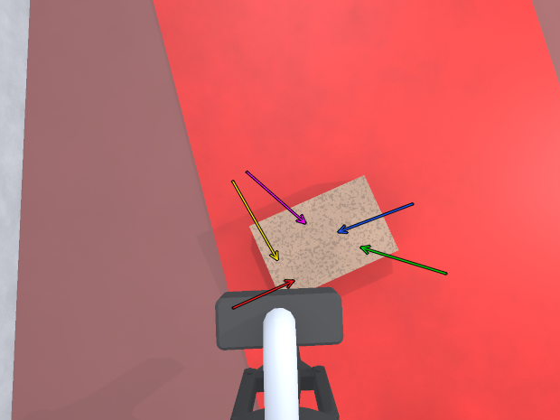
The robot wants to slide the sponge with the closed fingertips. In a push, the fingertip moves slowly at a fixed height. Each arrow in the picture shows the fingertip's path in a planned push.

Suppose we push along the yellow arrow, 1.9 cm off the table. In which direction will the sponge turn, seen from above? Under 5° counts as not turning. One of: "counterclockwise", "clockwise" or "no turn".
counterclockwise
